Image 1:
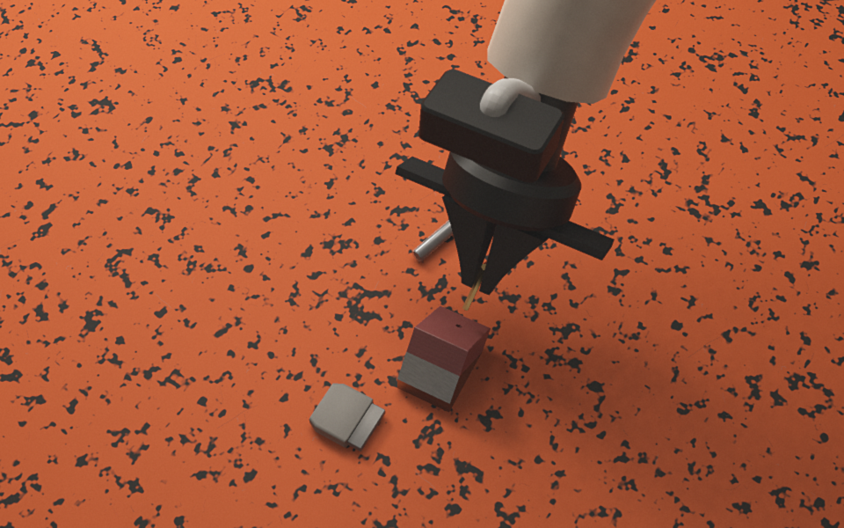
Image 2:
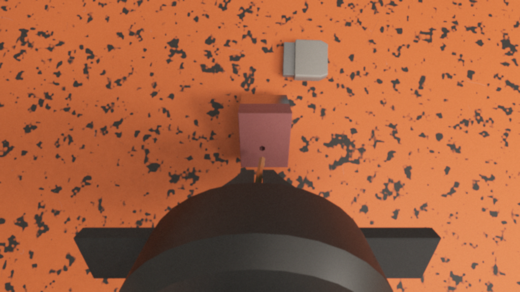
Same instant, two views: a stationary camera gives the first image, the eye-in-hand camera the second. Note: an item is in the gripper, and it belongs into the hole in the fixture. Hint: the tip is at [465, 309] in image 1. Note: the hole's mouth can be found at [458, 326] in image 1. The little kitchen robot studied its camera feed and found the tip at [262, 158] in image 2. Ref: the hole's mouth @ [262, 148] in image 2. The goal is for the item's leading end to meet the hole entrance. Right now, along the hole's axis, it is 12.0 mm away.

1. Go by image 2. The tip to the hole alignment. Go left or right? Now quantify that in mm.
0.1 mm right
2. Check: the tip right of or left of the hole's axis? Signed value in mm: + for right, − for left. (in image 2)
-0.1
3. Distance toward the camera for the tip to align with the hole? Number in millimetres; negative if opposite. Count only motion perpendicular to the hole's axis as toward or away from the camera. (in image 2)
0.9
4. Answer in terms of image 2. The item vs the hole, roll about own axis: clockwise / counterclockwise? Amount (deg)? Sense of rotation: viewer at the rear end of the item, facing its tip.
Hard to tell from this view: somewhere between 22 degrees clockwise and 25 degrees counterclockwise. I'd look again from closer, or from another side.
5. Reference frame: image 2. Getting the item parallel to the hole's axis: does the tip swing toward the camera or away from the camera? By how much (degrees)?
0 degrees
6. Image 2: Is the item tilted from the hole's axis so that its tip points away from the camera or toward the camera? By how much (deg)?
0 degrees
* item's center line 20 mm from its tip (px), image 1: [477, 282]
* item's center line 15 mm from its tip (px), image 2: [260, 172]
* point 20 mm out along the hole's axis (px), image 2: [262, 164]
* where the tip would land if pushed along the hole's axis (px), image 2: [262, 149]
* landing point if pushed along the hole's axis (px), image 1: [459, 325]
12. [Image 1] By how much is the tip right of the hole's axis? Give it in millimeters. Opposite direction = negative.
0.3
